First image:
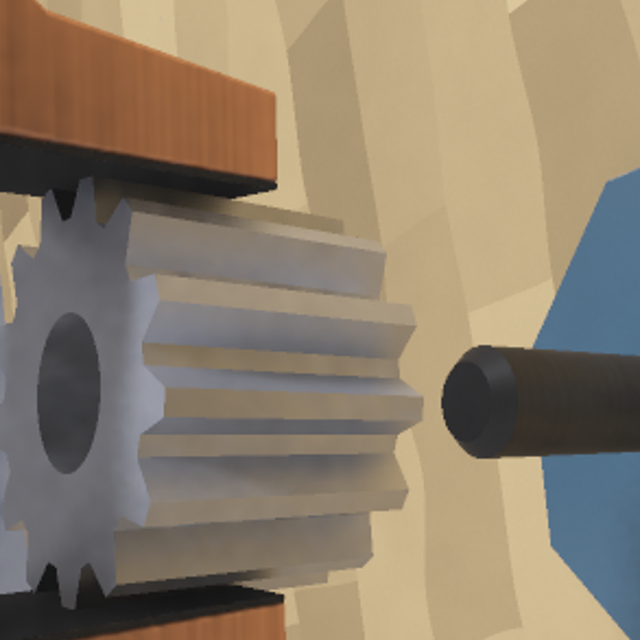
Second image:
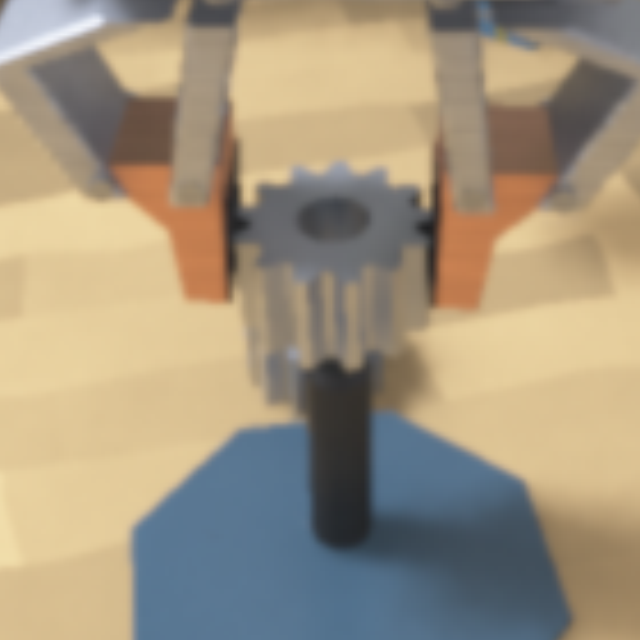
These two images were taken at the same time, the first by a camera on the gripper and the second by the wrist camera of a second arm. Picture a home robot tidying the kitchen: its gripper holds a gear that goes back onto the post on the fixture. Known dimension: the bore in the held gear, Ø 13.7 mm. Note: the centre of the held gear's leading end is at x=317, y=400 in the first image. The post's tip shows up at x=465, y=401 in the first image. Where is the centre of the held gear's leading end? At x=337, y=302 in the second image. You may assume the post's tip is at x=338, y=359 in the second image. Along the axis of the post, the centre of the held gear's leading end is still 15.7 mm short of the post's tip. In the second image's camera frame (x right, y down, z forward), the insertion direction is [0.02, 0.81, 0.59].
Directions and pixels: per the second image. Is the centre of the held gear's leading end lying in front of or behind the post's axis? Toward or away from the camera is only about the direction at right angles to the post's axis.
In front

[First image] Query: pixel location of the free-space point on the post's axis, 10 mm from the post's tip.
x=379, y=401

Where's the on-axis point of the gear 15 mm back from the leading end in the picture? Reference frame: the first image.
x=138, y=395

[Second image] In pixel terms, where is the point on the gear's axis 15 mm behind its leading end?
x=334, y=240

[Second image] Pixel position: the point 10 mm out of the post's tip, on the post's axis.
x=337, y=321

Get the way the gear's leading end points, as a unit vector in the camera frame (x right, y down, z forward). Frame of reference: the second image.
[0.04, 0.80, 0.60]

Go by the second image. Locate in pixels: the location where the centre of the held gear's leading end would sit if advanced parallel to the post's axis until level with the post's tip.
x=338, y=363

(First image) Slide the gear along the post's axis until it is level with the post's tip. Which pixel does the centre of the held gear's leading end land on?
x=460, y=402

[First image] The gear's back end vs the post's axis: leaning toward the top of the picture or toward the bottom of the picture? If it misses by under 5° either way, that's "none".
none
